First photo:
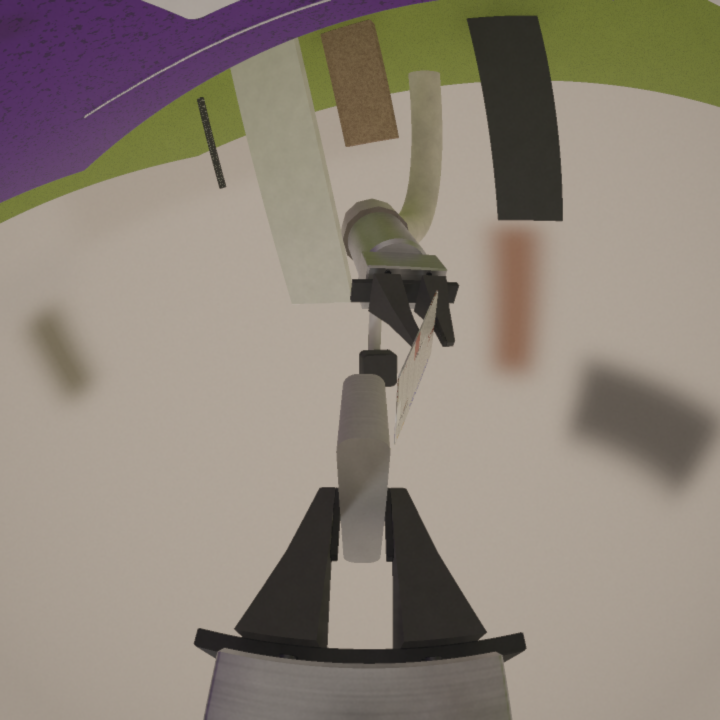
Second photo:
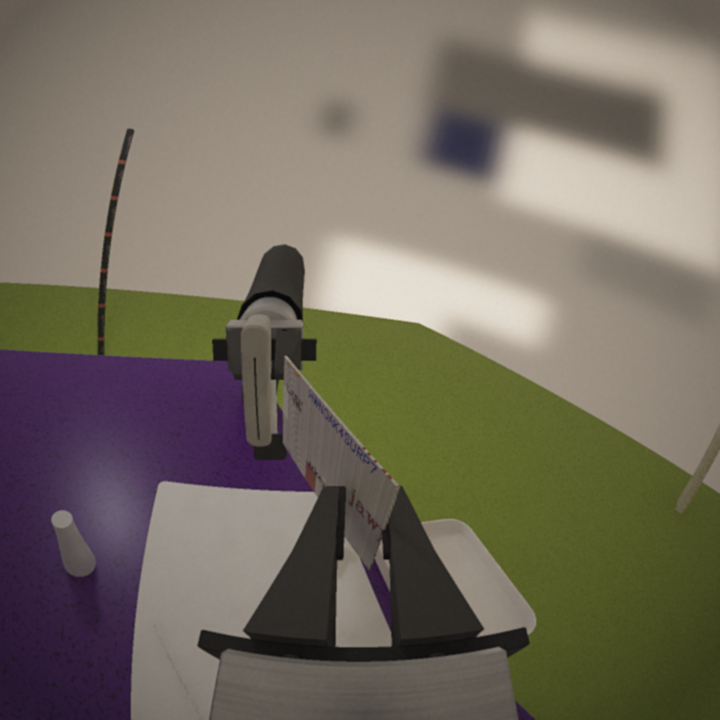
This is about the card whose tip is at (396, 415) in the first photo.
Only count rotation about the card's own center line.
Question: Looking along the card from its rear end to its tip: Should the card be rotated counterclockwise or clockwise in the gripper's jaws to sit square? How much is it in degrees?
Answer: 10° counterclockwise
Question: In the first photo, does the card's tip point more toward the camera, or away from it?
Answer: Toward
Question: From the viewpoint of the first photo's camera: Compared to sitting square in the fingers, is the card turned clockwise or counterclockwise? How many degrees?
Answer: 10° counterclockwise
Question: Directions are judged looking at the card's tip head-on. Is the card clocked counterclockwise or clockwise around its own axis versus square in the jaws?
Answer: Counterclockwise
